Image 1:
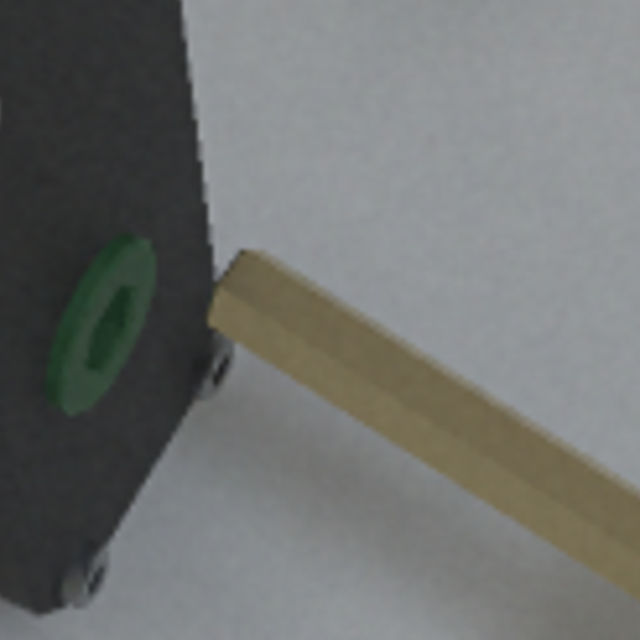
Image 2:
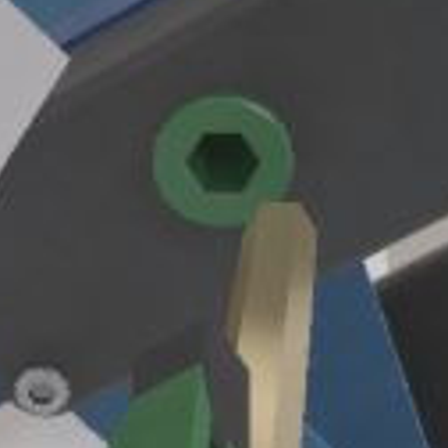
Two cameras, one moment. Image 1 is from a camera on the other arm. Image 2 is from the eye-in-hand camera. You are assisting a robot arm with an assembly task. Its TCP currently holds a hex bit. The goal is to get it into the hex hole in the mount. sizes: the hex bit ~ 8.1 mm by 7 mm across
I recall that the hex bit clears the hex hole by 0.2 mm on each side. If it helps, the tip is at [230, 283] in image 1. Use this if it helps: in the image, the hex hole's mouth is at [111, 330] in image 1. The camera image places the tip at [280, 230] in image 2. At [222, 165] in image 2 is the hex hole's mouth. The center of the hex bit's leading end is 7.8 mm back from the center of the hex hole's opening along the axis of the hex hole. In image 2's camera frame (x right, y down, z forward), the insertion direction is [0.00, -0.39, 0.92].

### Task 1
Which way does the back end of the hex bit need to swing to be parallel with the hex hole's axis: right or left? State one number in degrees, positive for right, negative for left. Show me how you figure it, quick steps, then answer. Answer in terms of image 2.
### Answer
Tip at [280, 230]
30 mm back along its center line: [266, 343]
If it were straight, that would be at [286, 372]
The difference has a component of 20.6 px left
At about 10.55 px/mm, that's 20.6 / 10.55 = 2.0 mm
Its back end leans asin(2.0 / 30) = 4° that way, so its tip points right
Final answer: 4
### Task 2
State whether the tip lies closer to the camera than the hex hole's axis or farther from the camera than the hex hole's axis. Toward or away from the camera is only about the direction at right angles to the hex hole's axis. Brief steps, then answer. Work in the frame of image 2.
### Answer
Image 2: tip at [280, 230], hex hole at [222, 165]
Image 1: tip at [230, 283], hex hole at [111, 330]
Let g be the gap along the axis, d the offset away from image 2's camera, and s the offset to the right in image 2
s ≈ 6.4 mm
In image 2 it looks 6.9 mm out along the axis: 0.41 g + 0.91 d - 0.03 s = 6.9
In image 1 it looks 7.2 mm out along the axis: 0.95 g + 0.23 d - 0.19 s = 7.2
Solving: g = 7.8 mm, d = 4.3 mm
Final answer: Farther
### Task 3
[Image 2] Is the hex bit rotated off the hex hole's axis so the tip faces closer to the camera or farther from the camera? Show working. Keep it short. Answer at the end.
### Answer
If it were straight, the hex bit would be seen about 26° from end-on
It's seen about 21° from end-on
Its back end leans 26 - 21 = 5° closer to the camera, so its tip points farther from the camera
Final answer: Farther
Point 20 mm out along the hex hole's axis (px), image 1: [321, 432]
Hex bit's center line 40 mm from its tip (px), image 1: [632, 540]
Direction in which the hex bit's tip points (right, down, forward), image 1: [-0.82, -0.55, 0.16]
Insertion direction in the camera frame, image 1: [-0.88, -0.45, 0.14]
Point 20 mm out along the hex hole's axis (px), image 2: [220, 246]
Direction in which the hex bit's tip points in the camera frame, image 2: [0.07, -0.29, 0.95]
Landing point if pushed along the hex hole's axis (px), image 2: [279, 199]
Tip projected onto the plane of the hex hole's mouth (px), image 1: [148, 244]
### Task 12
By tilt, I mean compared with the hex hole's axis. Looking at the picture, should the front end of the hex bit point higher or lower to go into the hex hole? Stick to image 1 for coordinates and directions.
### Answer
lower
